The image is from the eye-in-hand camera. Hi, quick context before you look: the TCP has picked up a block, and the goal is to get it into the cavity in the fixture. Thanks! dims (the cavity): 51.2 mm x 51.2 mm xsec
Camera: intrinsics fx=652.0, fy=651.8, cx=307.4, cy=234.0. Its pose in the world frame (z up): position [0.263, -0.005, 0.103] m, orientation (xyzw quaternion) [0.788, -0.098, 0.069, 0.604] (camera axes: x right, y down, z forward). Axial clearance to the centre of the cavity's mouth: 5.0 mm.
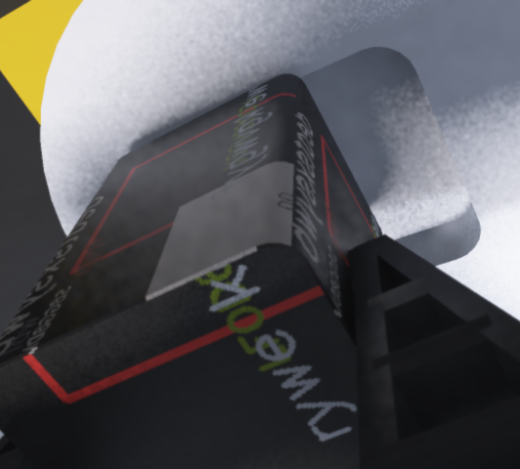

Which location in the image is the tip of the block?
(252,204)
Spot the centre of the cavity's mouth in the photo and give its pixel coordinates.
(334,192)
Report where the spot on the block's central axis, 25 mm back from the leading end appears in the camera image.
(243,265)
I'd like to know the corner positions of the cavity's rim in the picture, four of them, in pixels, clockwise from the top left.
(172,135), (400,32), (491,249), (285,312)
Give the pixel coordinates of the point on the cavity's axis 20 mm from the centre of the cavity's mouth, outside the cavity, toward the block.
(323,244)
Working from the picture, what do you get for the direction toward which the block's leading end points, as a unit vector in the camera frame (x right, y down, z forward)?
[-0.01, -0.47, 0.88]
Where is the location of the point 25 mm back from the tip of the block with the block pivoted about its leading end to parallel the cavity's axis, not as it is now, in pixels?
(224,274)
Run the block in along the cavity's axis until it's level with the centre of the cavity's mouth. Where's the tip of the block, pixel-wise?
(257,192)
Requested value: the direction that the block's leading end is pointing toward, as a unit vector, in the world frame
[0.10, -0.73, -0.68]
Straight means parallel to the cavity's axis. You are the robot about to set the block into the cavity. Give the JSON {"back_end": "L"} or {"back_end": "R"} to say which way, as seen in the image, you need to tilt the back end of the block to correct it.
{"back_end": "L"}
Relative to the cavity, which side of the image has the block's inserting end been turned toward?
Left
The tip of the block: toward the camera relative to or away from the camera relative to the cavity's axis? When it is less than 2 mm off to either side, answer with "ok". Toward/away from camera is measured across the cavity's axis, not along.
Away
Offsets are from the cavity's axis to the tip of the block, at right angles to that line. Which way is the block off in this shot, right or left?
It's off to the left.
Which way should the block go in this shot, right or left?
It should go right.
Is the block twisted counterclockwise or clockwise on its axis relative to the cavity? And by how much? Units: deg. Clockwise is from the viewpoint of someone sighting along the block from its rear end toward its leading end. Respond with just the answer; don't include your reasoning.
1° counterclockwise
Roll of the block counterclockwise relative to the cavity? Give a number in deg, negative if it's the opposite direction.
+1
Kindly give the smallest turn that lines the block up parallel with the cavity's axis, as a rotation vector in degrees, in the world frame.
[3, -6, 7]
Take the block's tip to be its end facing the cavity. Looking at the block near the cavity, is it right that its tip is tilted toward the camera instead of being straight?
No
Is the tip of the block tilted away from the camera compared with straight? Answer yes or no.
yes
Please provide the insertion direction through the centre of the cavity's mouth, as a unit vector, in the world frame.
[0.25, -0.67, -0.69]
